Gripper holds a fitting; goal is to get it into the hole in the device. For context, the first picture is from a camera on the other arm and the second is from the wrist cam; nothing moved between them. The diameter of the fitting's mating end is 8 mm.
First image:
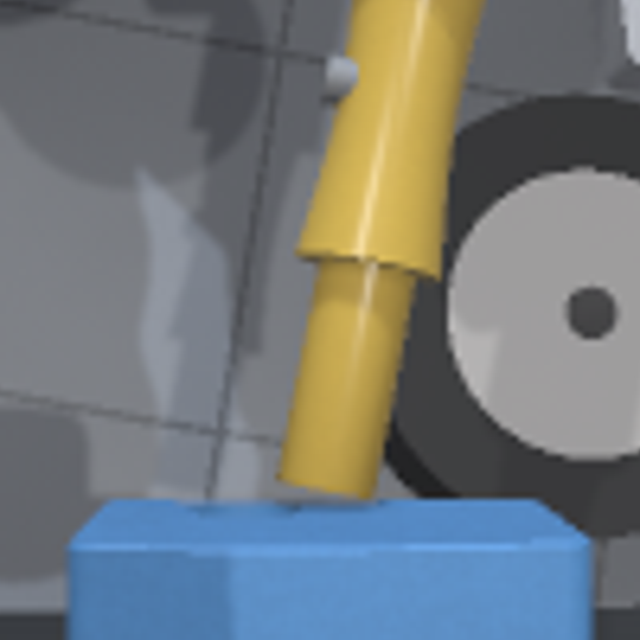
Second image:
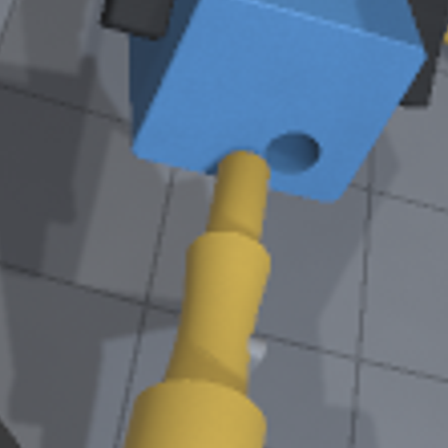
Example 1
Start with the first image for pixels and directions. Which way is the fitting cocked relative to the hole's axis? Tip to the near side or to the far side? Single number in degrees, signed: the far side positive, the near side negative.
-4.7
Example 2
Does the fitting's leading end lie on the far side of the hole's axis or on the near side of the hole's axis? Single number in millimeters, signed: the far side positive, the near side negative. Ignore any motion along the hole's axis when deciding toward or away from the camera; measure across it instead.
4
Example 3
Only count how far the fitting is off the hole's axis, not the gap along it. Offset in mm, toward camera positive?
-4 mm
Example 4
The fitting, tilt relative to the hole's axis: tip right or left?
left
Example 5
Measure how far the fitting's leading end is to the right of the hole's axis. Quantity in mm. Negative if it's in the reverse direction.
6
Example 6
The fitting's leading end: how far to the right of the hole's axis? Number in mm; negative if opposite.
6
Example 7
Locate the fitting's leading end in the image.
(324, 491)
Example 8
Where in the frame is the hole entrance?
(244, 510)
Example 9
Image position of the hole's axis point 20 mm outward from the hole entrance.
(245, 257)
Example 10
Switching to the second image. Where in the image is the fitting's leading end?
(244, 170)
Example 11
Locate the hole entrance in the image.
(292, 153)
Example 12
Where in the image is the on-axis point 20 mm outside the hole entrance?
(309, 251)
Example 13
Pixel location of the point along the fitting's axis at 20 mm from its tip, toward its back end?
(226, 269)
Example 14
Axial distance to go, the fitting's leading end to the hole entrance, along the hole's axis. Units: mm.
1 mm
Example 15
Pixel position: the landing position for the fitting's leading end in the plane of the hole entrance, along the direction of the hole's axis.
(243, 164)
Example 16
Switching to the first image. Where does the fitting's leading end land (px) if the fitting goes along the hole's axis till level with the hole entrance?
(324, 505)
